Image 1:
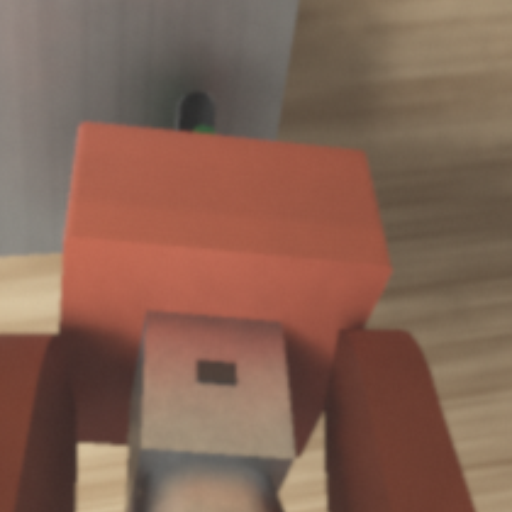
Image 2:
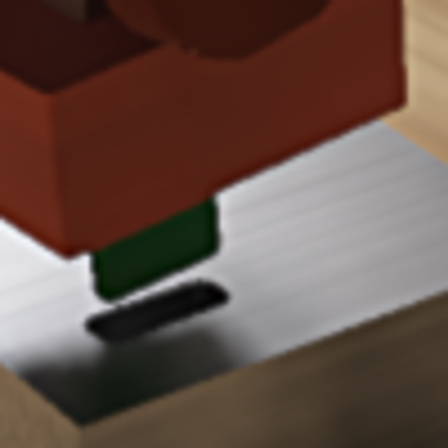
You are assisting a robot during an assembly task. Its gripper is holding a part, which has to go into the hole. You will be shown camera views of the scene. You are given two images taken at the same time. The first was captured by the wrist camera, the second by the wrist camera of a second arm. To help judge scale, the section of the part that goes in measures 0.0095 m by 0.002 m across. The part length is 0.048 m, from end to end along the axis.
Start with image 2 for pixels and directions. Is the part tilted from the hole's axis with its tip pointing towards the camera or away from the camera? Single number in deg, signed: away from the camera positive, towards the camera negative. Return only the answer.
-1
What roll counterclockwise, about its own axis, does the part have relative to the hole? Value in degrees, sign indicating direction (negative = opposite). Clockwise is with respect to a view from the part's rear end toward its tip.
-3
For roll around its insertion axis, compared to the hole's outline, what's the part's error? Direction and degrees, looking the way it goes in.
Clockwise 3°
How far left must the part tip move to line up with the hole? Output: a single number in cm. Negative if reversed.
-0.03
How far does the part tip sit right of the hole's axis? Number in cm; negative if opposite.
-0.03
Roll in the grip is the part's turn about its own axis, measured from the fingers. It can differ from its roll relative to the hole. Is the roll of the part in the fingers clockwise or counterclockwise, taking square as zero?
Clockwise
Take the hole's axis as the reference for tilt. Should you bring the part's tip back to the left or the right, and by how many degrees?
The left, 12°
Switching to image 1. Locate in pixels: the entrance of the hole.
(193, 143)
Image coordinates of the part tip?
(197, 164)
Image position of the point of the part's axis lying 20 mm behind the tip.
(200, 351)
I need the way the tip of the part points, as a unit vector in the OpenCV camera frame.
[0.01, -0.71, 0.70]
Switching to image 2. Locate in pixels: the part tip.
(158, 274)
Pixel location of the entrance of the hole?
(157, 310)
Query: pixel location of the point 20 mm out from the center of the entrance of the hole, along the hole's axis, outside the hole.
(198, 31)
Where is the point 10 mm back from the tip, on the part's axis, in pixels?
(144, 134)
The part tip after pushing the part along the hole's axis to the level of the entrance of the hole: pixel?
(152, 311)
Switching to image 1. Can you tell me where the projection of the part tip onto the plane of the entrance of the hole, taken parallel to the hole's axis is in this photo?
(191, 146)
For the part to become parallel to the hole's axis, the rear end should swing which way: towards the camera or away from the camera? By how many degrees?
5° towards
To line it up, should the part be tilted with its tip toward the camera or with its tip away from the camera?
Tilt it 5° with its tip away from the camera.
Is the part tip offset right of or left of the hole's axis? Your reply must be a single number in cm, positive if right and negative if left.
-0.02
